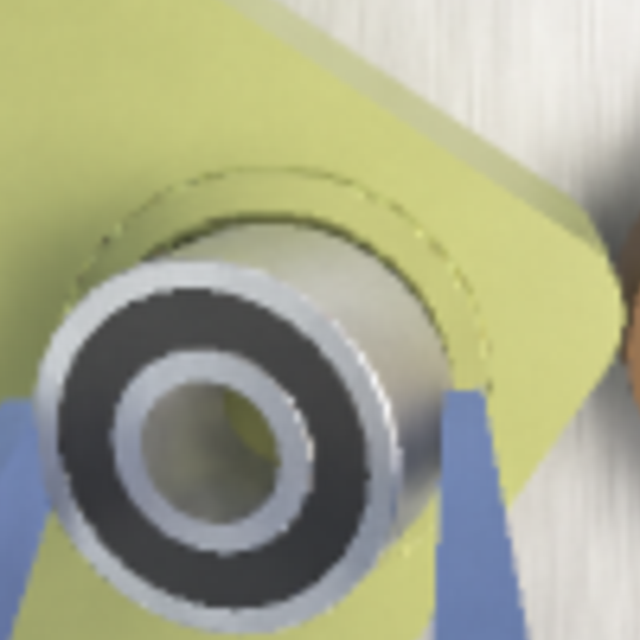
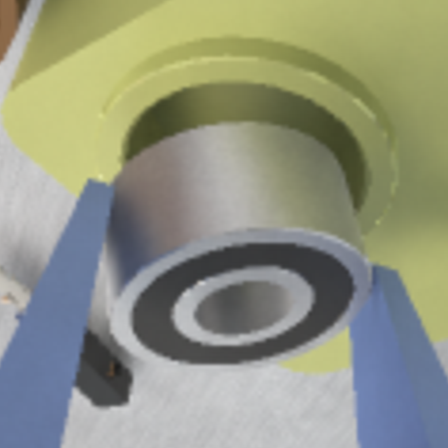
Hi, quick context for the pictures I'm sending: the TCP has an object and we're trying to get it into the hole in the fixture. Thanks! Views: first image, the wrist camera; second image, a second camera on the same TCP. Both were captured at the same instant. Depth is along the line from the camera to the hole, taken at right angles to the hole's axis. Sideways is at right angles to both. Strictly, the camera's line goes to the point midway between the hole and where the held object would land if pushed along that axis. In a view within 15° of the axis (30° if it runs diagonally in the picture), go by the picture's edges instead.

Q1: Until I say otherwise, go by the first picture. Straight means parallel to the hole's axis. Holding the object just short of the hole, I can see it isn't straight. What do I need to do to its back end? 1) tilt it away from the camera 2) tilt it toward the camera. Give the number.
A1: 2

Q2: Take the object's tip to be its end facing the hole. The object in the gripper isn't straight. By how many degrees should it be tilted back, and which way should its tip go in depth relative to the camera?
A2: 8.8°, tip away from the camera

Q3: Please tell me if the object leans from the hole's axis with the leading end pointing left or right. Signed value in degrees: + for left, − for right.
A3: -12.7

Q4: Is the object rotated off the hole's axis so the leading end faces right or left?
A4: Right
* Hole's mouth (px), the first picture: (272, 389)
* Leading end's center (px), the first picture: (285, 399)
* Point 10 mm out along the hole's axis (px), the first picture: (258, 415)
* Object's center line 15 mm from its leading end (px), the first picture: (219, 446)
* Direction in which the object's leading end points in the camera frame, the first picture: [0.23, -0.27, 0.93]
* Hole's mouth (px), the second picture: (244, 176)
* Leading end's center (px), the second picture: (224, 206)
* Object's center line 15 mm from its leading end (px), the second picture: (241, 295)
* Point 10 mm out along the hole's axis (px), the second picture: (237, 228)
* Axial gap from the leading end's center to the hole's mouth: 6 mm
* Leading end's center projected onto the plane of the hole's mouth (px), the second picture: (230, 174)
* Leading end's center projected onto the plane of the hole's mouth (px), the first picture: (293, 383)

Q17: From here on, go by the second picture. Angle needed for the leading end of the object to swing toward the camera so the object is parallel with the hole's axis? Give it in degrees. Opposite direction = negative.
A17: -2.2

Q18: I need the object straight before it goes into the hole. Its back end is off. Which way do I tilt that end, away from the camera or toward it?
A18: Toward the camera.
